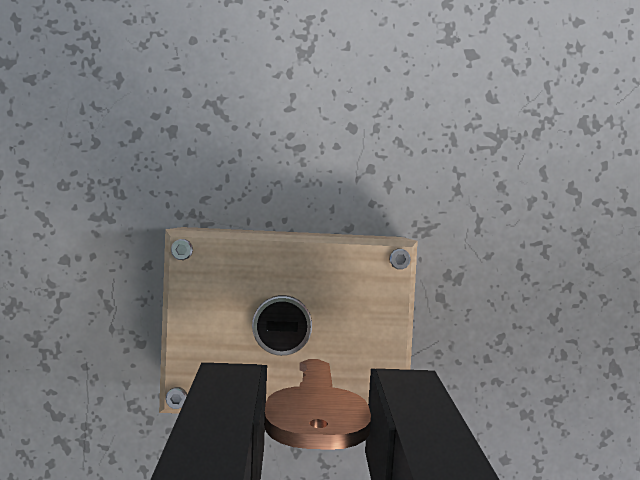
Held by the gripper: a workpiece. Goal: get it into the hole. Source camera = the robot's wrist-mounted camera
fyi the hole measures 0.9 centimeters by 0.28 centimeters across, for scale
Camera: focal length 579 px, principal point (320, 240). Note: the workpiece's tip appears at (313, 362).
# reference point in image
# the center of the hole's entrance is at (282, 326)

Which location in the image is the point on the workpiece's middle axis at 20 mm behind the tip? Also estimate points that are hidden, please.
(315, 393)
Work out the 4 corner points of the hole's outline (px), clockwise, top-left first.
(266, 320), (298, 322), (297, 331), (266, 330)
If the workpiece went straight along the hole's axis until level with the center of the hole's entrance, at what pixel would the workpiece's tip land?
(313, 359)
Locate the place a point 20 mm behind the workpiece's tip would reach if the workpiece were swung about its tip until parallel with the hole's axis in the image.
(316, 383)
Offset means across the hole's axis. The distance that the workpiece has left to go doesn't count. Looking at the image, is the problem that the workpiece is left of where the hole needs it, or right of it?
It's right of it.
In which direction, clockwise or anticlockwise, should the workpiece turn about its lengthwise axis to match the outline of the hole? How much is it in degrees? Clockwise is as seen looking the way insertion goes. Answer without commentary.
0°
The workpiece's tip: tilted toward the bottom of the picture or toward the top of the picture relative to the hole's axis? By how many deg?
7° up
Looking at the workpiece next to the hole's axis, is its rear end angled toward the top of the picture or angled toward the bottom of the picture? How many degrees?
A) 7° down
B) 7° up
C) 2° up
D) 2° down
A
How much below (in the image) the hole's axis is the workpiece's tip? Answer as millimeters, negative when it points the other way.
10
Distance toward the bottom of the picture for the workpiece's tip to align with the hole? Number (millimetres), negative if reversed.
-10
